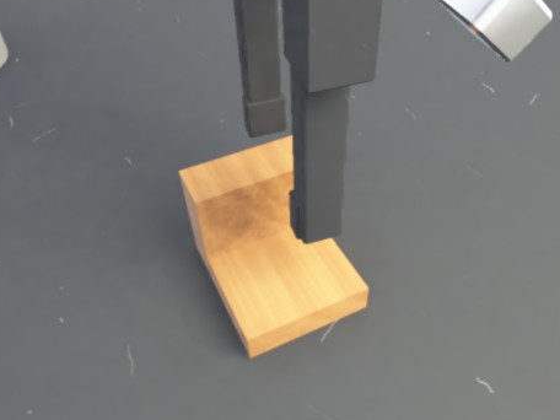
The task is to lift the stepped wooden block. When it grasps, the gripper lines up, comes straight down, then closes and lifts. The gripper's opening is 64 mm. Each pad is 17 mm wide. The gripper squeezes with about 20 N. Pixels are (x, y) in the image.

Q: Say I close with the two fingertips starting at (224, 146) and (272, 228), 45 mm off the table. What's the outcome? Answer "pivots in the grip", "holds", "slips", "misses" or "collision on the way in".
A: holds
